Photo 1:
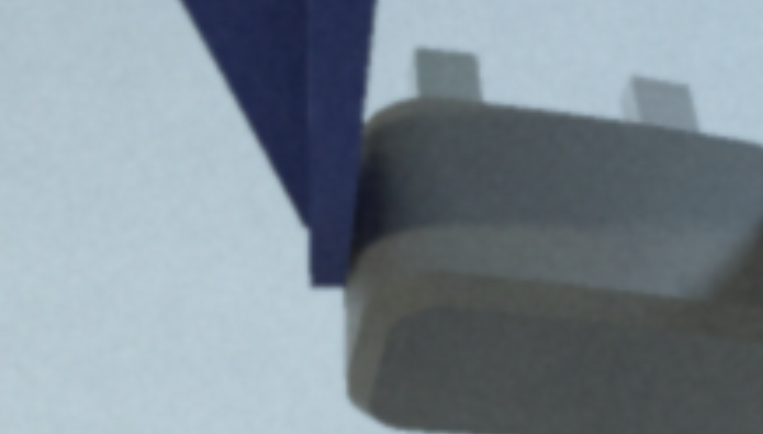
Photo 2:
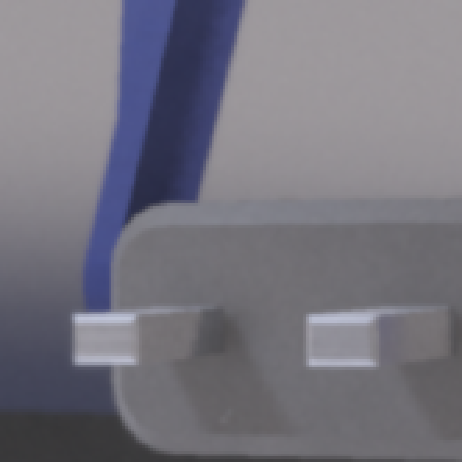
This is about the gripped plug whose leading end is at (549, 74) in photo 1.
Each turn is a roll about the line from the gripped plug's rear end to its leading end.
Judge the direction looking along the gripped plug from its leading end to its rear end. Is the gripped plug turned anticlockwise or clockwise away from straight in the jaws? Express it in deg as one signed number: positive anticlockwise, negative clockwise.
6

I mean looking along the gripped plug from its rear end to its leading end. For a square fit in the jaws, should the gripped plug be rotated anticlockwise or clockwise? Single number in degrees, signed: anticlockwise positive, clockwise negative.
6
